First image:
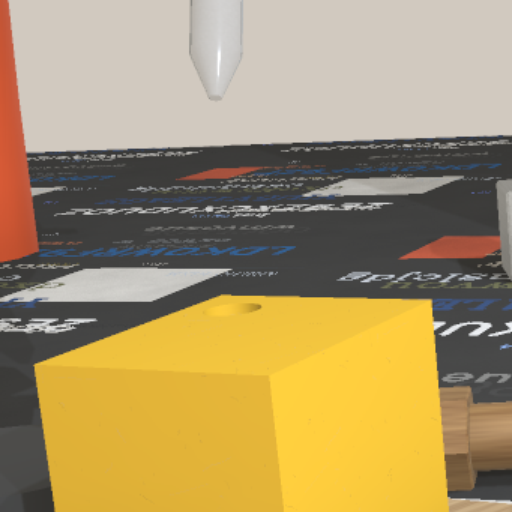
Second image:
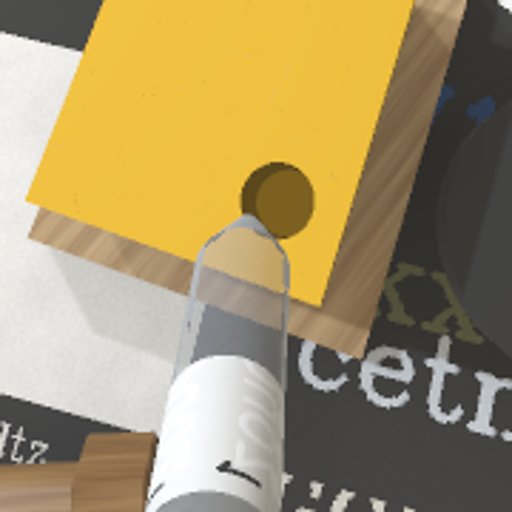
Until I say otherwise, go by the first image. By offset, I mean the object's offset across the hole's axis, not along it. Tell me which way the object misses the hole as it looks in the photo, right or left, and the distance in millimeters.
Right, 1 millimeter
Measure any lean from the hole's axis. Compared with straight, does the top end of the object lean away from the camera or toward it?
away
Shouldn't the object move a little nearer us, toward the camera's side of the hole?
Yes
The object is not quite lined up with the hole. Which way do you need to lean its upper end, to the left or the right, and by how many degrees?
To the left, 7°
